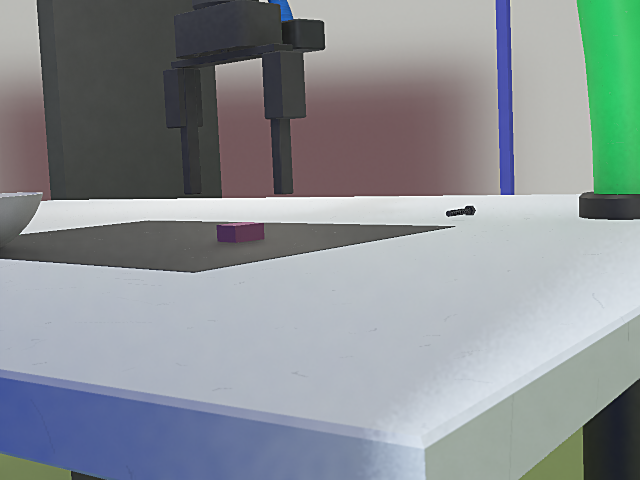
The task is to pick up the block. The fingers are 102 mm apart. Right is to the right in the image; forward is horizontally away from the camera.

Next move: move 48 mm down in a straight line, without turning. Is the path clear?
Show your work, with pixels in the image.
Path of the gripper's tip: (235, 194) to (239, 254)
Height above the table: 37 mm to -11 mm
After 37 mm, a finger hits the table at (286, 242).
Answer: No.
